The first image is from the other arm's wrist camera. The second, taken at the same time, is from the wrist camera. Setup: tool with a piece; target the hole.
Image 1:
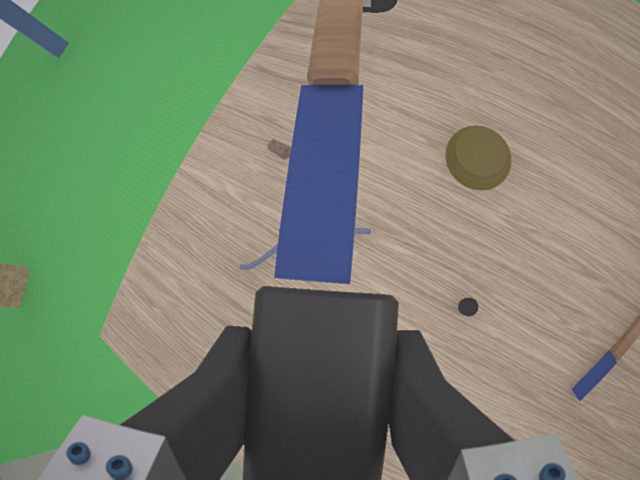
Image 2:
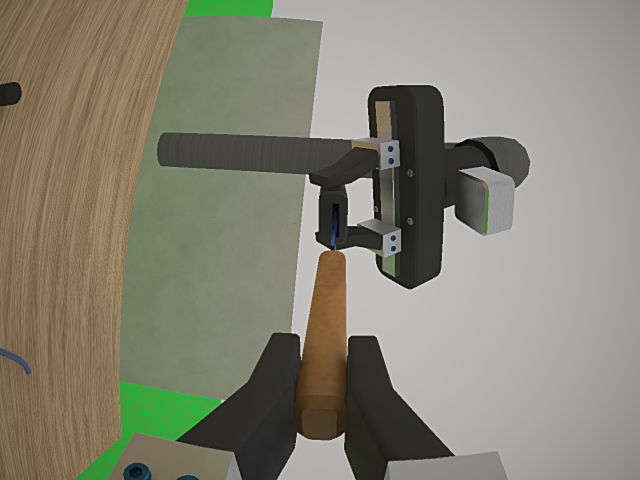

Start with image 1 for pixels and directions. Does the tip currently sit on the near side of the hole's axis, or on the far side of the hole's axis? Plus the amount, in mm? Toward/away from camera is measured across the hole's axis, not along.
far side, 1 mm
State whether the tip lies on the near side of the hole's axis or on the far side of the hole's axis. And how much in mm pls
far side, 1 mm
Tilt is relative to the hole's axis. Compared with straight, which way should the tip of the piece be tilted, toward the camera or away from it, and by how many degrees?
Away from the camera, 2°
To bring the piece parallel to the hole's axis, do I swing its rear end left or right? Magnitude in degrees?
left, 1 degree
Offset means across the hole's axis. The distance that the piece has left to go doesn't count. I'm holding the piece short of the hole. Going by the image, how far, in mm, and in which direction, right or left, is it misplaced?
2 mm, left
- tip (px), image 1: x=311, y=281
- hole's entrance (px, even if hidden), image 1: x=321, y=291
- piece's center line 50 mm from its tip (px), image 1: x=330, y=101
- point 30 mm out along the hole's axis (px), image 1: x=331, y=170
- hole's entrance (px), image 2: x=335, y=221
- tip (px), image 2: x=335, y=226
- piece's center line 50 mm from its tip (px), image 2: x=332, y=260
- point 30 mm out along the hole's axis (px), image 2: x=336, y=239
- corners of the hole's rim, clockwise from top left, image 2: x=332, y=204, x=338, y=204, x=338, y=237, x=332, y=237
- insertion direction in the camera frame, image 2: [0.03, -0.34, 0.94]
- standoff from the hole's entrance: 2 mm
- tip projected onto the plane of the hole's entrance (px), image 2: x=335, y=225
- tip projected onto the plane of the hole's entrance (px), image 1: x=310, y=291
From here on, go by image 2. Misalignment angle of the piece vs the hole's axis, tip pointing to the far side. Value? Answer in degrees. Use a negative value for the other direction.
1
